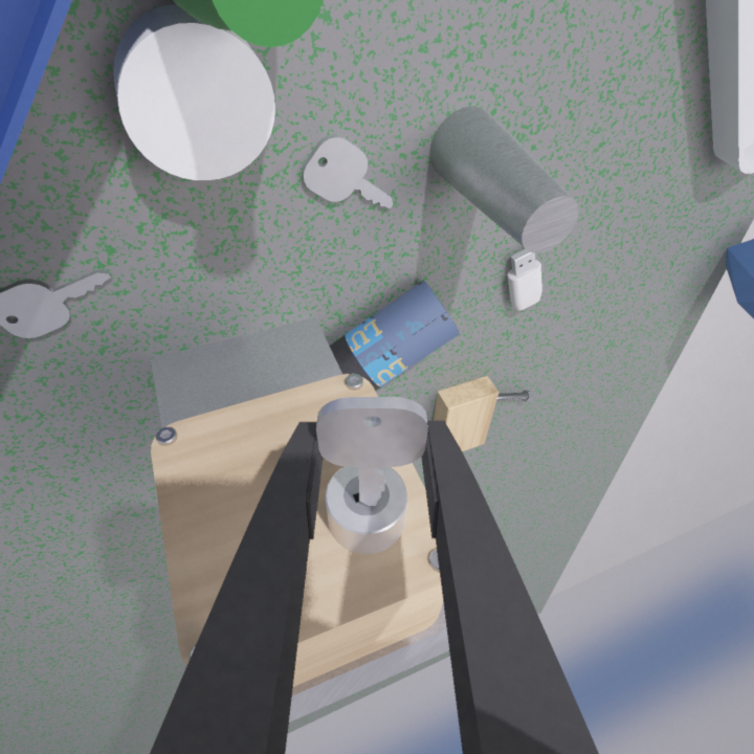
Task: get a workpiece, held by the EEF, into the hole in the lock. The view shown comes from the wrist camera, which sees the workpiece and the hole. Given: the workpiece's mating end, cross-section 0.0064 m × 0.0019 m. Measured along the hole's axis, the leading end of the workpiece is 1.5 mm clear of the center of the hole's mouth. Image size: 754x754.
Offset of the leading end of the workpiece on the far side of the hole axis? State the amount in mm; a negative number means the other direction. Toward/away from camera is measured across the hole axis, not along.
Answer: -3.1

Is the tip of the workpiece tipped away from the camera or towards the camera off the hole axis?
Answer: away

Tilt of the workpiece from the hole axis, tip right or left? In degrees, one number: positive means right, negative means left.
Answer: 1

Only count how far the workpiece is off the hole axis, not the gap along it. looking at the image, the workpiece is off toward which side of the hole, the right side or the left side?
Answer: the right side

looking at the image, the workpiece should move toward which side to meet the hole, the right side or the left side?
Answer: the left side

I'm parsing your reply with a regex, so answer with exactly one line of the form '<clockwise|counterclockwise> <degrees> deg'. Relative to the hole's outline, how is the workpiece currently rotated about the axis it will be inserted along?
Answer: clockwise 21 deg

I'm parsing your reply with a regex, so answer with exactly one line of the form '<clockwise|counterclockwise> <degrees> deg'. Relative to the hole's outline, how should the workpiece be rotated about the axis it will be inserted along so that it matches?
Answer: counterclockwise 21 deg

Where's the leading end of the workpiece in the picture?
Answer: (372, 502)

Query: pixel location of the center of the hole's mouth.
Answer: (366, 494)

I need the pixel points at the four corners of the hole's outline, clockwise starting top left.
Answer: (352, 494), (377, 486), (380, 494), (355, 503)

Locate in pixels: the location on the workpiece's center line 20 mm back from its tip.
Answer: (372, 464)

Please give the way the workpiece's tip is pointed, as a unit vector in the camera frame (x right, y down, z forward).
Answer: [0.00, 0.64, 0.77]

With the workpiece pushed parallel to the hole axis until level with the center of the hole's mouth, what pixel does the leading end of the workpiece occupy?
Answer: (372, 505)

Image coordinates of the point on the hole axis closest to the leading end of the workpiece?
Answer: (366, 491)
